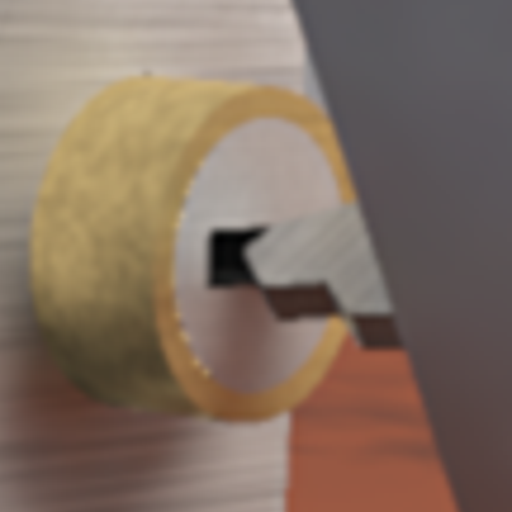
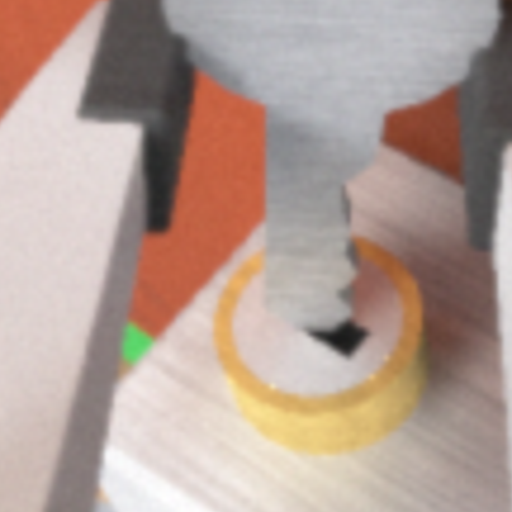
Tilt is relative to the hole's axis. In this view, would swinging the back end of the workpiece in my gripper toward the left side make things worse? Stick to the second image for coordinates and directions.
No
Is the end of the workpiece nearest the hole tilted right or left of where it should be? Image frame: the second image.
left
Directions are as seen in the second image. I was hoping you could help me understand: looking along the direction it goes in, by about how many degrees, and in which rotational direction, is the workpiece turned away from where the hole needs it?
35° counterclockwise
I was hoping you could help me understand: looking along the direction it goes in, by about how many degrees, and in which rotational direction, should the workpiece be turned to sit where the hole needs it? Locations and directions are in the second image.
35° clockwise
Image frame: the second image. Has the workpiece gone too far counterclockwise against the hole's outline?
Yes
